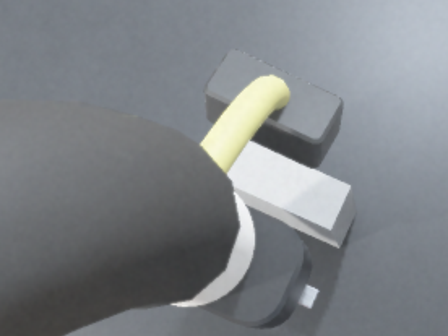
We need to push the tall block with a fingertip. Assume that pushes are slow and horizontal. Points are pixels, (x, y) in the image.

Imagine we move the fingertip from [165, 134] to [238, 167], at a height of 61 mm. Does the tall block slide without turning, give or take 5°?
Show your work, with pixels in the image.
In the image, it goes mostly right.
The center of mass is at [288, 194]. Projected to the push's height, it's at [283, 186].
The push's line passes through the center of mass.
Pushing right, through the center of mass, slides it with almost no turn.
Answer: Yes.
